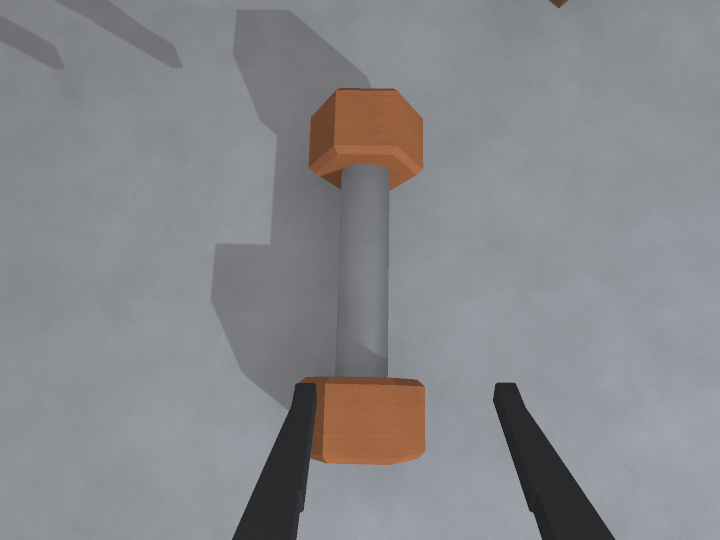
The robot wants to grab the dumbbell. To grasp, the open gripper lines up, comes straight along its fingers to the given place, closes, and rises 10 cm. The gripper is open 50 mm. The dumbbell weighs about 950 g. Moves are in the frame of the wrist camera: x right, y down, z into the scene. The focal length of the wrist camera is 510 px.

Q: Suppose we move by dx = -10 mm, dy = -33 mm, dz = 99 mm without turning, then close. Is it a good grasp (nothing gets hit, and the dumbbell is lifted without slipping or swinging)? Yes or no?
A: Yes

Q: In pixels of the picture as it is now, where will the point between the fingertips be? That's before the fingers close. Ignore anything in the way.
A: [364, 272]
